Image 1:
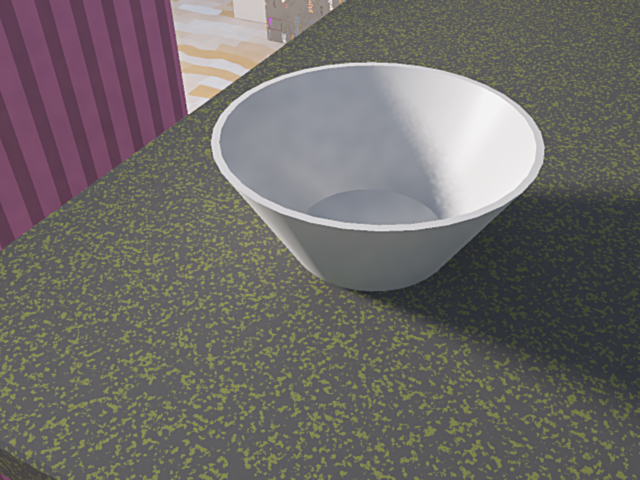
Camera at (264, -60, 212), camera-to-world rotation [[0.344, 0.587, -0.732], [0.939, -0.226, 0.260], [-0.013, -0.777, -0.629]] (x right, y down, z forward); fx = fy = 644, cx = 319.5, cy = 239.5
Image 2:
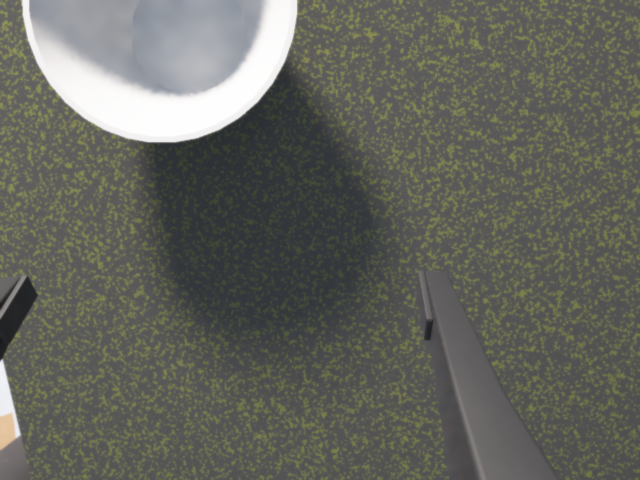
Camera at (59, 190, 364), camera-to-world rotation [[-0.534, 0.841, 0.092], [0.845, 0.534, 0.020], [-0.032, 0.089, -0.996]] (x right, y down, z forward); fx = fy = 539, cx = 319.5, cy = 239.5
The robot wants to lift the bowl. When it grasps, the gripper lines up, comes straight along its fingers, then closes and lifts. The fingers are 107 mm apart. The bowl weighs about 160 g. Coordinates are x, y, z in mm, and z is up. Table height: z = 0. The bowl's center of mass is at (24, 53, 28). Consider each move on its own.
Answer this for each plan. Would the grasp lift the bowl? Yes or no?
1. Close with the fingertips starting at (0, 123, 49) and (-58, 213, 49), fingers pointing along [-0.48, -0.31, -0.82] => No
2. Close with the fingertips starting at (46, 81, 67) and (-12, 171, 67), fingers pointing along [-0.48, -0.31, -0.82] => No
